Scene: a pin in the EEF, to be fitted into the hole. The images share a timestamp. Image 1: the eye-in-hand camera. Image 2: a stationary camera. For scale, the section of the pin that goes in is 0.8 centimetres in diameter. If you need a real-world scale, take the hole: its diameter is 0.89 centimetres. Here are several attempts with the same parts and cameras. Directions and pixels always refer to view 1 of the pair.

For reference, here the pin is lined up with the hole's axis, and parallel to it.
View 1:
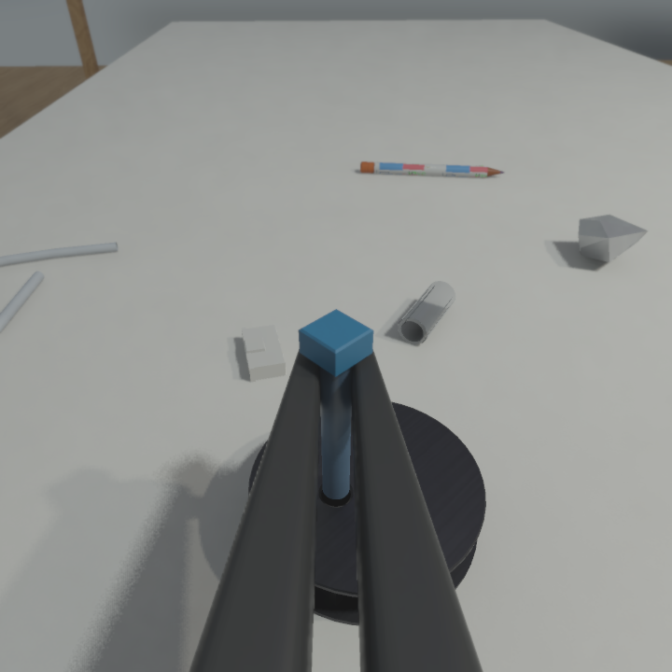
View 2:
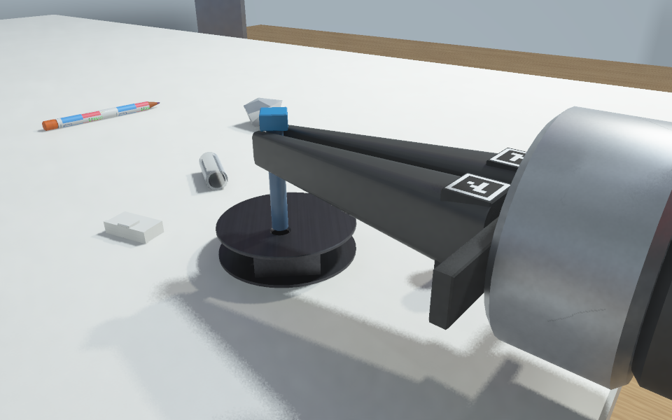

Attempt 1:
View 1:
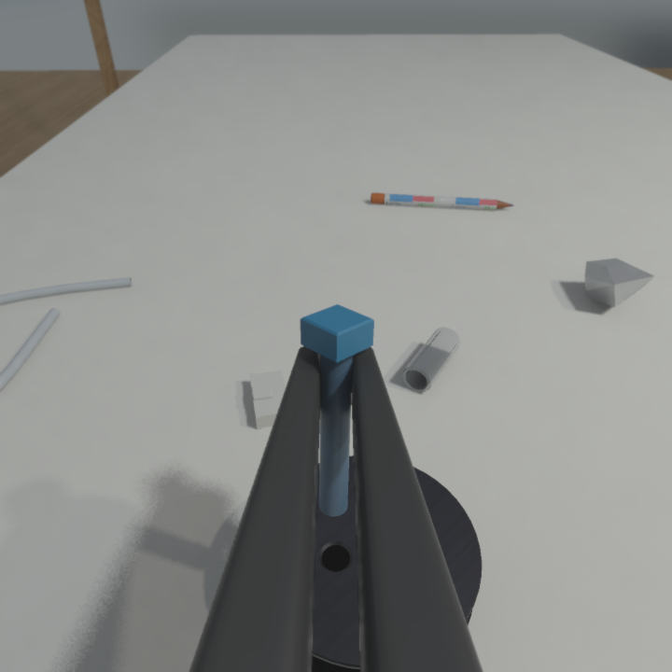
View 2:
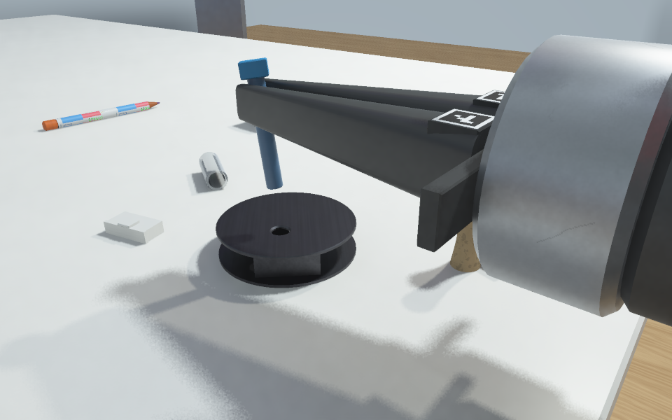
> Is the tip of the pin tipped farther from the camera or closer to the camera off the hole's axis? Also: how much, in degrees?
10 degrees closer
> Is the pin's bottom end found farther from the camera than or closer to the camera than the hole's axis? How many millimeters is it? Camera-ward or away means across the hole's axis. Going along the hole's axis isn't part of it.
1 mm farther
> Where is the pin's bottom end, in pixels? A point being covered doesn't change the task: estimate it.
(333,507)
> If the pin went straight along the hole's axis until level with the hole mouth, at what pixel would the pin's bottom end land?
(333,553)
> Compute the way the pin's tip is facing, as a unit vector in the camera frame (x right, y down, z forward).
[-0.02, 0.89, 0.45]

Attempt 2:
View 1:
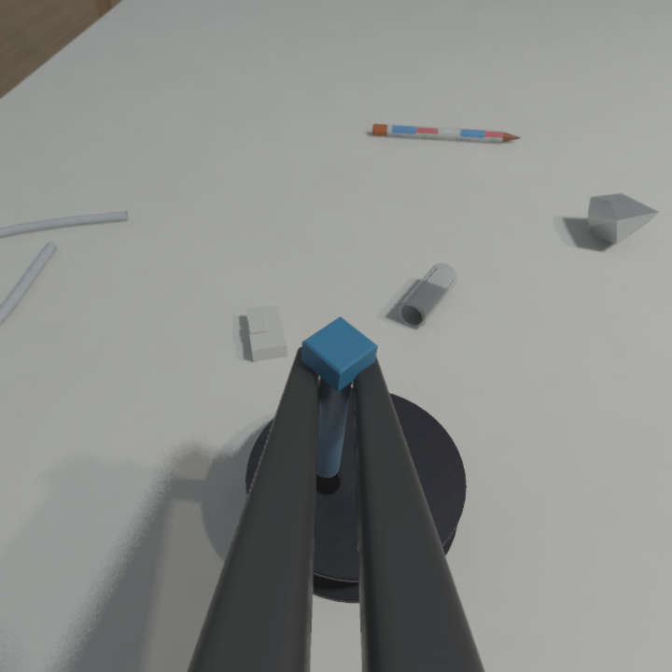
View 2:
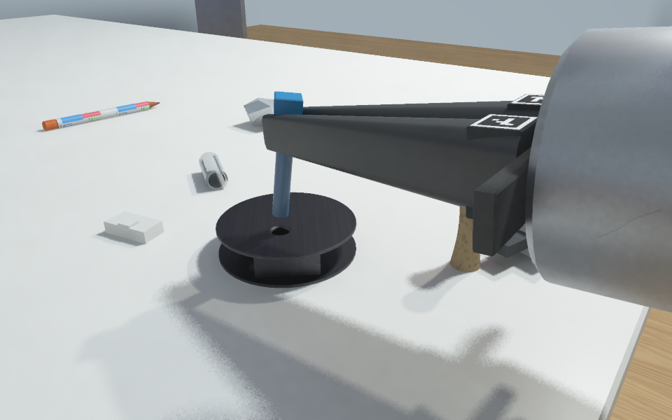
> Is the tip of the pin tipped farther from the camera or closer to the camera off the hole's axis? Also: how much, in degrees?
5 degrees farther
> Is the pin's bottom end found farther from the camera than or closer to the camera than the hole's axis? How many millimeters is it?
0 mm
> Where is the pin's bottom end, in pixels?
(326,466)
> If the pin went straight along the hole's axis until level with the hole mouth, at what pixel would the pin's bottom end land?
(326,482)
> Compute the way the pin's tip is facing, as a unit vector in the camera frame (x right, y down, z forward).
[-0.07, 0.66, 0.75]

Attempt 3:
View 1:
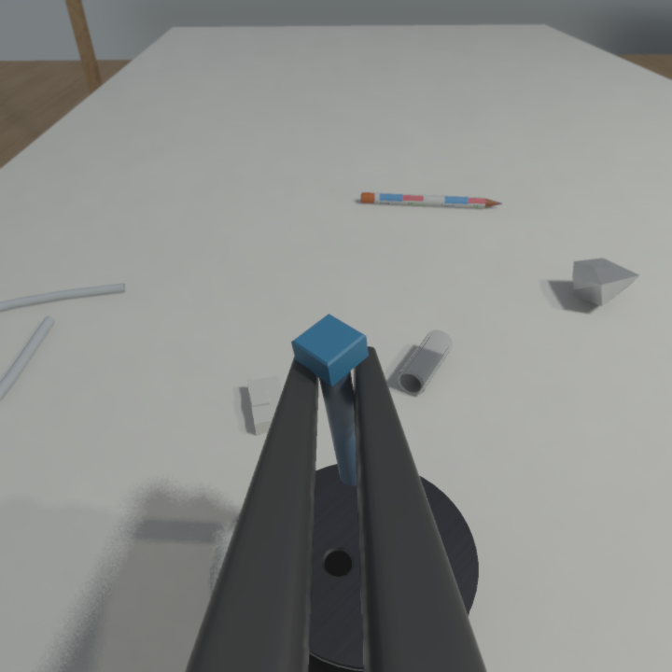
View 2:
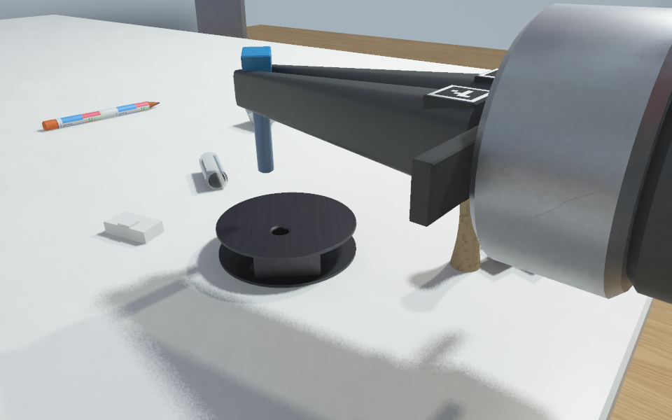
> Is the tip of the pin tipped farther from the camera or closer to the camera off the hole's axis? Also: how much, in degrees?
7 degrees farther
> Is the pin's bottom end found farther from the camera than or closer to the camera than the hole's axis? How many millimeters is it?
13 mm farther
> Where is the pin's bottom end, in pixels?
(352,475)
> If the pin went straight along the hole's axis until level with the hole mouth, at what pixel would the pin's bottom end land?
(351,527)
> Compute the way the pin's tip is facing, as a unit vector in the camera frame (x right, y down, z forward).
[0.12, 0.71, 0.69]

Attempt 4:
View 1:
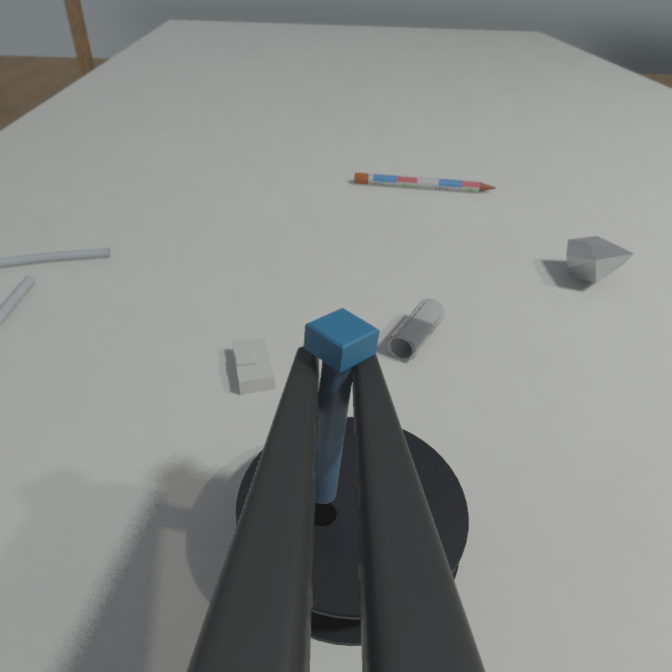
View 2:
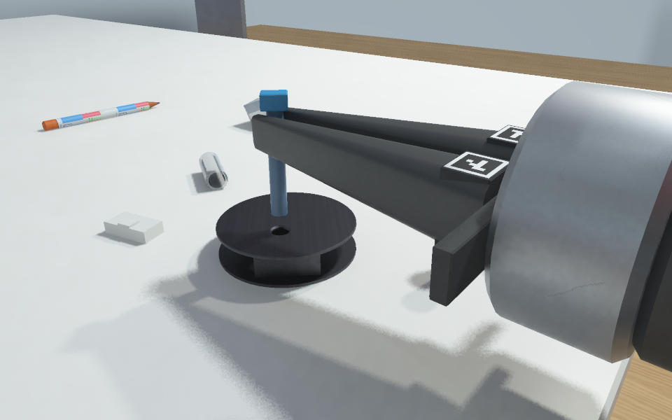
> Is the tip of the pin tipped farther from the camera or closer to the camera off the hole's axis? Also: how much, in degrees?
3 degrees closer
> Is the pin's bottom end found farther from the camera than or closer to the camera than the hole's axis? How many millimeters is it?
0 mm
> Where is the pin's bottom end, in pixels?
(322,494)
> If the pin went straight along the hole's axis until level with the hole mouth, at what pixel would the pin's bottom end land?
(321,512)
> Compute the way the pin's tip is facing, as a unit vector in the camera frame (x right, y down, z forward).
[-0.09, 0.82, 0.56]

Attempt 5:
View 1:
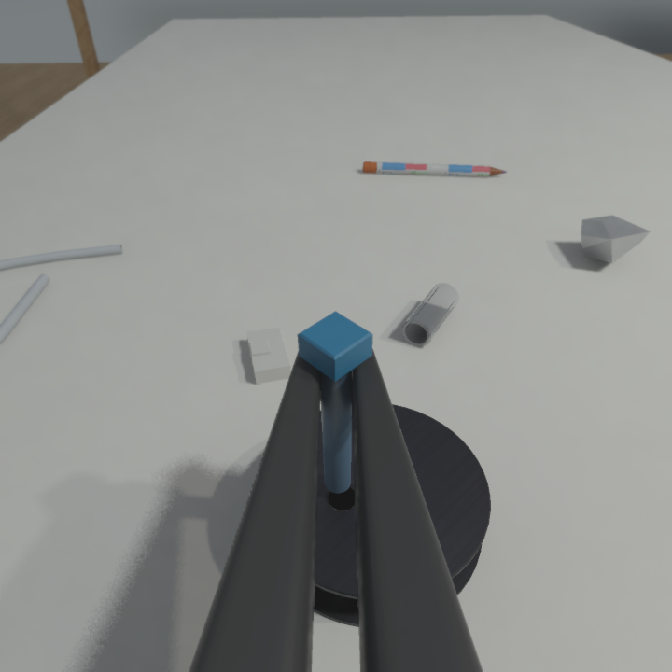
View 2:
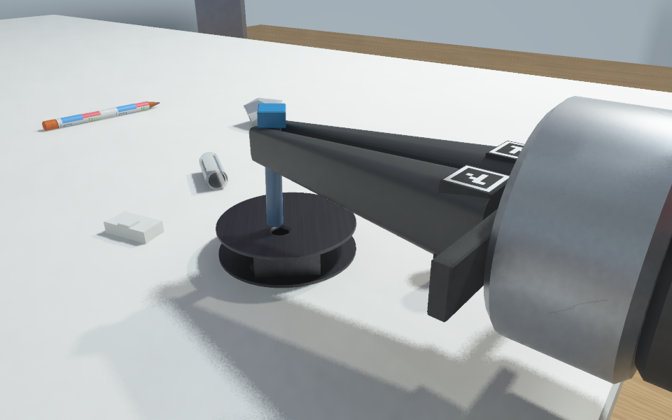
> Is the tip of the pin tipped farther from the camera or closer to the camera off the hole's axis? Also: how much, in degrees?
3 degrees farther
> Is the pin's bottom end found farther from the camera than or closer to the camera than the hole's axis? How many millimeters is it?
2 mm farther
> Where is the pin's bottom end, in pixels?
(337,482)
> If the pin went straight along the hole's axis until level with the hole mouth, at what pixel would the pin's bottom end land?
(337,490)
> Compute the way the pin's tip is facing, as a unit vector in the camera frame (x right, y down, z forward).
[0.01, 0.76, 0.65]
